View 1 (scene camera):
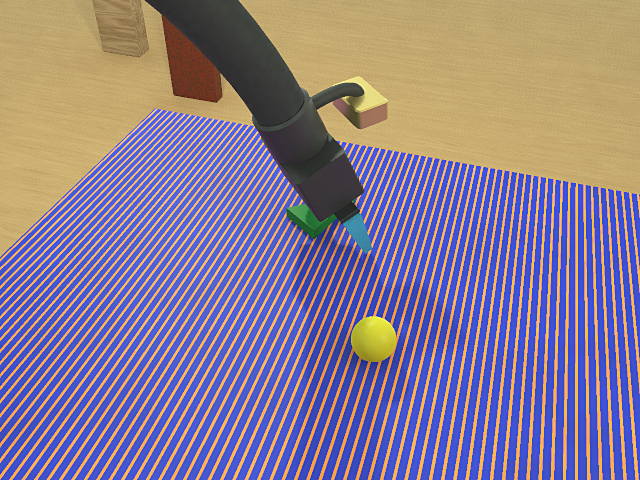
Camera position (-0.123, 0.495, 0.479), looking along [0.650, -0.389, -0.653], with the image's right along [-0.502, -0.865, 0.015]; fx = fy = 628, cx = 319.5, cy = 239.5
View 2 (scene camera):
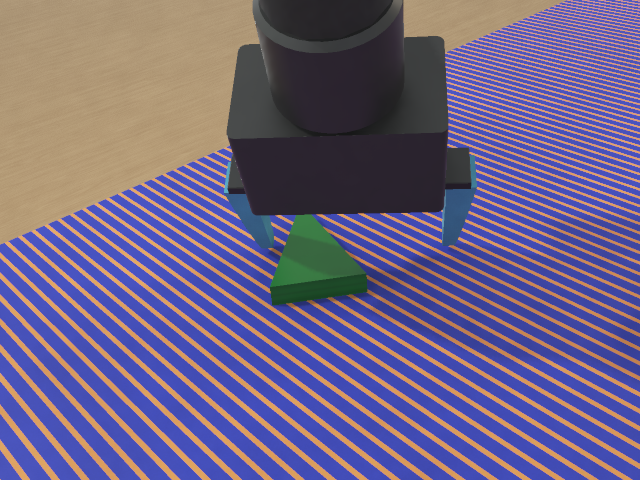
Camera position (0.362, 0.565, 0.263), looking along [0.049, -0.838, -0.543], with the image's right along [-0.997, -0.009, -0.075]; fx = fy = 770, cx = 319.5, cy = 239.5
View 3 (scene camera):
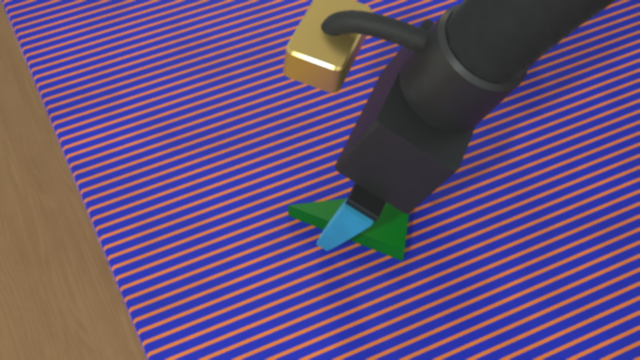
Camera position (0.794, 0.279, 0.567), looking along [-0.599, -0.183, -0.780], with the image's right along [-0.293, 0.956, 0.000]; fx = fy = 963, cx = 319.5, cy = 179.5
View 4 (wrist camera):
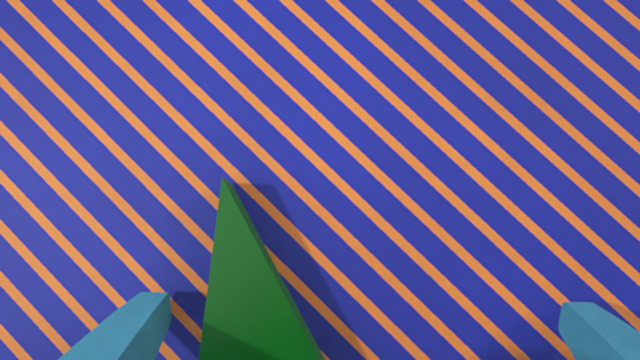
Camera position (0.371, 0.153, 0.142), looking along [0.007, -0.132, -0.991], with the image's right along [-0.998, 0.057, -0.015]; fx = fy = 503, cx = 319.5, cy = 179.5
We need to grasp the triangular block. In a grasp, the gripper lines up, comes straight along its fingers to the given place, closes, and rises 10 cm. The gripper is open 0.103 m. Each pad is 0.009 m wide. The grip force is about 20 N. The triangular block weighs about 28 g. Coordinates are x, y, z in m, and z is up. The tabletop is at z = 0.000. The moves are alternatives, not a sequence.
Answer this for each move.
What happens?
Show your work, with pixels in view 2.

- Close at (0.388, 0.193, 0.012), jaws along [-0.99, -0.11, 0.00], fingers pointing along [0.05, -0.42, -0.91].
Open fingertips: (225, 265) and (400, 244)
Their height above the table: 0.012 m
Way in: clear.
The fingers overlap it by 0.003 m from their tips.
Width at the pads: 0.040 m
Once gripped, the pads press on it about 20° from head-on.
Weight: about 28 g
Center of mass: (312, 260)
The pads can hold that.
Answer: It's held firmly, and lifts cleanly.

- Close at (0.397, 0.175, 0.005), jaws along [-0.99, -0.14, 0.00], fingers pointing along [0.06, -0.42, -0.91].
Open fingertips: (215, 260) and (383, 237)
Their height above the table: 0.005 m
Way in: clear.
The fingers overlap it by 0.011 m from their tips.
Width at the pads: 0.031 m
Once gripped, the pads press on it about 20° from head-on.
Weight: about 28 g
Center of mass: (312, 260)
The pads can hold that.
Answer: It's held firmly, and lifts cleanly.

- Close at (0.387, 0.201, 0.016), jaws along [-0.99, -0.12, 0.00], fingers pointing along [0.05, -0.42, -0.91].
Open fingertips: (225, 268) and (403, 246)
Their height above the table: 0.016 m
Way in: clear.
Between the pads: nothing. They close 0.001 m short of it.
Answer: The fingers miss it, and close on air.

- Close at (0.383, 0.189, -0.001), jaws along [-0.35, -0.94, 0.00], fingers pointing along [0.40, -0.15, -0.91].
Open fingertips: (291, 321) and (353, 224)
Their height above the table: -0.001 m
Way in: a finger hits the table at (361, 219).
Answer: A finger hits the table on the way in.

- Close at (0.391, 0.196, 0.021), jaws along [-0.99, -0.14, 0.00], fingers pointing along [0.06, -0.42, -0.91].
Open fingertips: (218, 256) and (396, 232)
Their height above the table: 0.021 m
Way in: clear.
Between the pads: nothing. They close 0.007 m short of it.
Answer: The fingers miss it, and close on air.

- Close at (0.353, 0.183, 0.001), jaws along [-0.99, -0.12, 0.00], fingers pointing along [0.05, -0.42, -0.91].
Open fingertips: (289, 268) and (458, 247)
Their height above the table: 0.001 m
Way in: a finger hits the triangular block at (279, 262).
Answer: A finger hits the triangular block on the way in.
